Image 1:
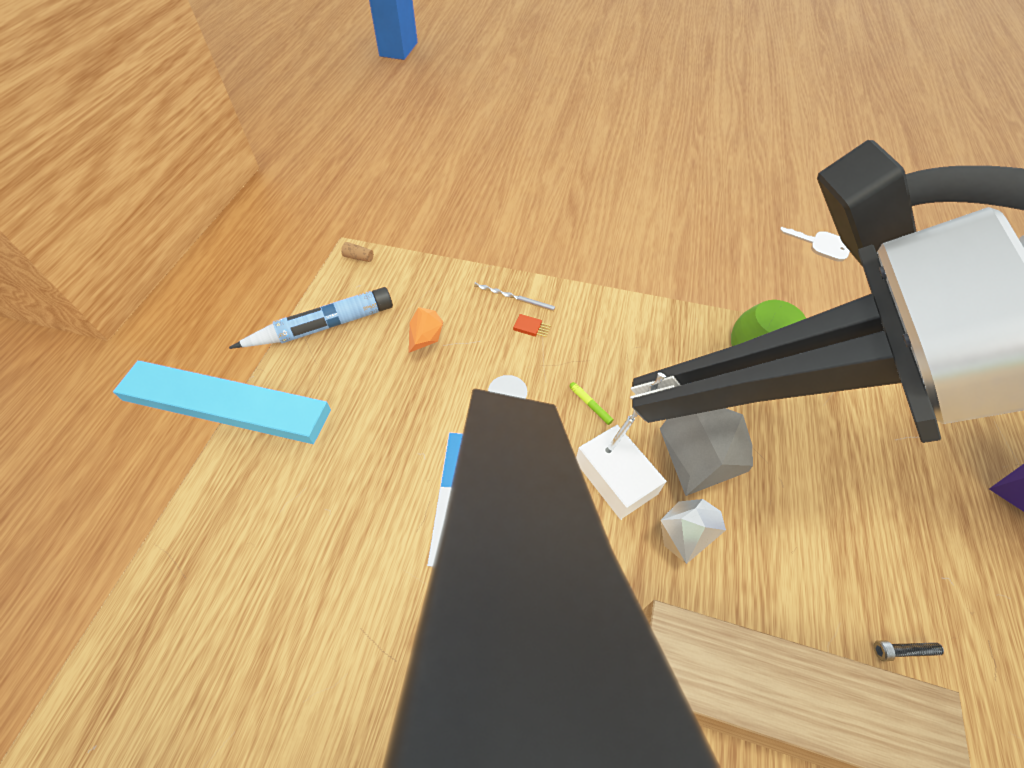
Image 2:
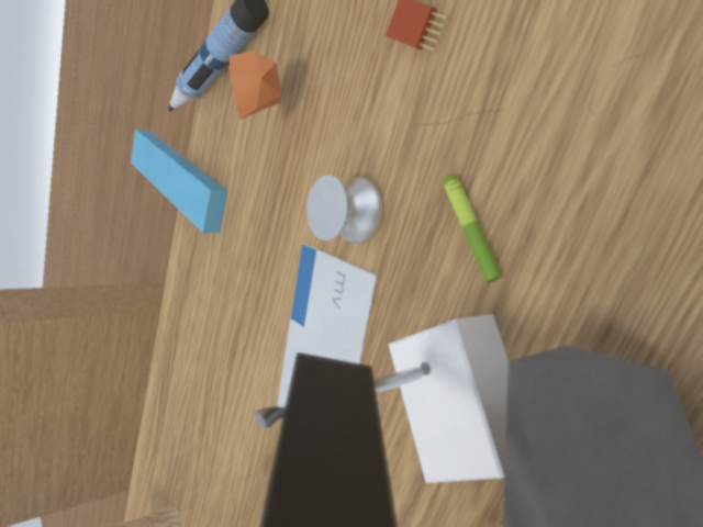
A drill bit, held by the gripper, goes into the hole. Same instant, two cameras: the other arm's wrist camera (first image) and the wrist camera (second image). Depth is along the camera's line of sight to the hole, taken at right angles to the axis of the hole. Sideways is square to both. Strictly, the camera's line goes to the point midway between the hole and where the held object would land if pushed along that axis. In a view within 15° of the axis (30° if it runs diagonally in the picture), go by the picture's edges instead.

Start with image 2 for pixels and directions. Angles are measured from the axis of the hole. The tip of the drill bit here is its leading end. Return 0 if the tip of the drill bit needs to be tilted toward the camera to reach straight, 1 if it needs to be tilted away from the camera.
0
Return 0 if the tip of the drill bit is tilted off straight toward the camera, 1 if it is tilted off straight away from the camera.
1
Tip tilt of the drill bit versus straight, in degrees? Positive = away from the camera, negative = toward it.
+15°
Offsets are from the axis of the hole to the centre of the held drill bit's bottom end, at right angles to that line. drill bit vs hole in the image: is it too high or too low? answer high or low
low
